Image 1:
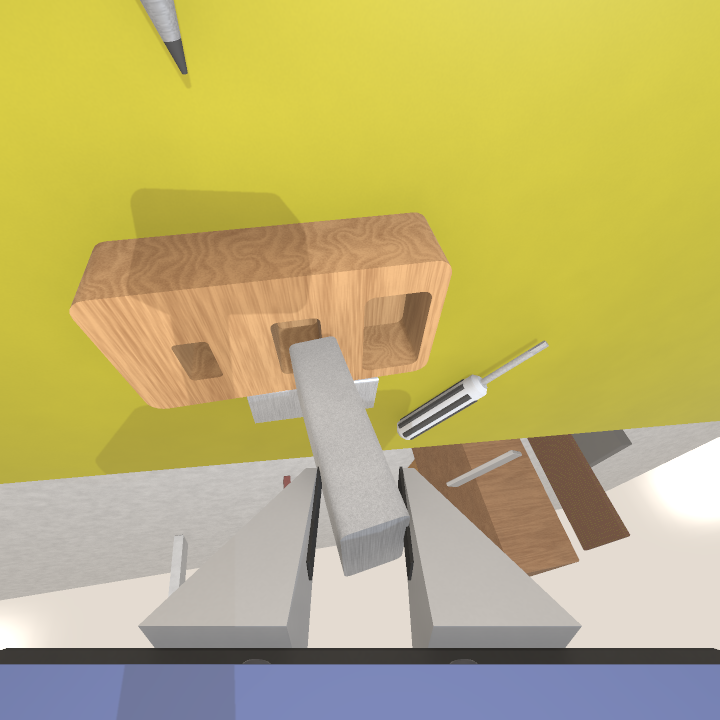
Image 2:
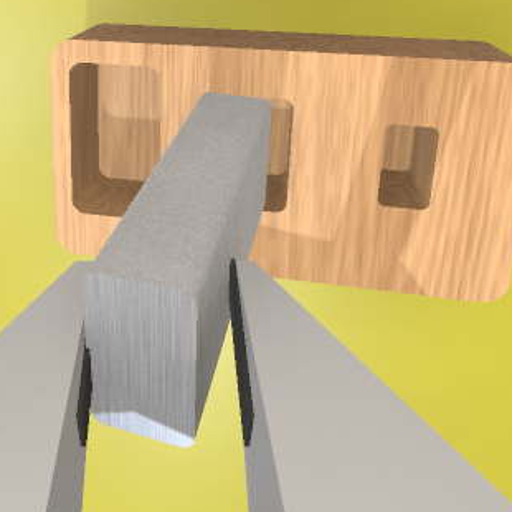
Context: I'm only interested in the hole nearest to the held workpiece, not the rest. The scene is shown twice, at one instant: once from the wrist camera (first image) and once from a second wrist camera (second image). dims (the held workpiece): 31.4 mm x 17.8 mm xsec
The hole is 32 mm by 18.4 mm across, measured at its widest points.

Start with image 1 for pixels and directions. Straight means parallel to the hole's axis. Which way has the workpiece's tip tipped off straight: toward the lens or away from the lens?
Away from the lens, by 8.5°.

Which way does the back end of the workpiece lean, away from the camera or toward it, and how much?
Toward the camera, 8.5 degrees.

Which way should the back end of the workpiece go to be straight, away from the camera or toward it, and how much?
Away from the camera, 8.5 degrees.

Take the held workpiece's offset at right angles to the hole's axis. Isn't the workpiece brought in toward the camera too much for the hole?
No

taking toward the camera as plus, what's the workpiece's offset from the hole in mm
-4 mm

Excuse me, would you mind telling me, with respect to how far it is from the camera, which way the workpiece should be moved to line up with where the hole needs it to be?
Nearer the camera

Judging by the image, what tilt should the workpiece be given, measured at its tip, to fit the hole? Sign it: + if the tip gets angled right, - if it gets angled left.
6.6°

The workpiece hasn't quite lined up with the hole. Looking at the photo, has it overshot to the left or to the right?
It has overshot to the right.
